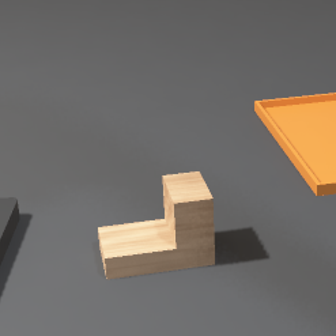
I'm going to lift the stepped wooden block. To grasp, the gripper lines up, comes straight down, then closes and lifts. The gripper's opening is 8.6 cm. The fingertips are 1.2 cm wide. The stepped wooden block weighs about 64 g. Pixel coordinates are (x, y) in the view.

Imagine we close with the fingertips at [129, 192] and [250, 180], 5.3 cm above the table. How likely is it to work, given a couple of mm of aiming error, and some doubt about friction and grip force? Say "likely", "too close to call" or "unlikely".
too close to call
